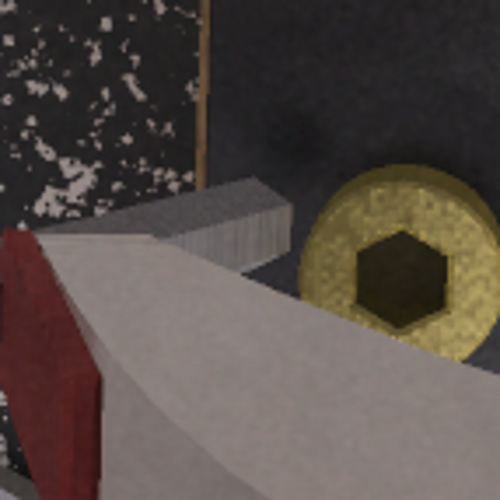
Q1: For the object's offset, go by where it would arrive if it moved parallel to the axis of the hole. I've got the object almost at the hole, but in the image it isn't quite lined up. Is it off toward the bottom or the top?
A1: top
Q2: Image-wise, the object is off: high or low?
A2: High
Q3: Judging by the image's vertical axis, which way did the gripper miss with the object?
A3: Up
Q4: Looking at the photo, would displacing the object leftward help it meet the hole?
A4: No
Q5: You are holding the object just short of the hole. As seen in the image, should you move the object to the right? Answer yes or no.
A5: Yes
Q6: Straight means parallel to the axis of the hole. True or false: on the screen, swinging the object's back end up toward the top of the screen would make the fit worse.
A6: True
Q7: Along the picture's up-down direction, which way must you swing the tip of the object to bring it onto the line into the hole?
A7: Upward
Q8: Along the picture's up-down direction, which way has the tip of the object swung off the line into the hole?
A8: Downward
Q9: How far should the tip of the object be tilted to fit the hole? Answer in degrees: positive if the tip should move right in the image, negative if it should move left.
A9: -16°
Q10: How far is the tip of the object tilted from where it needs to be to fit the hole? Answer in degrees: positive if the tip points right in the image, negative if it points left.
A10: +16°
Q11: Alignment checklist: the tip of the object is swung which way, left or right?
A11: right
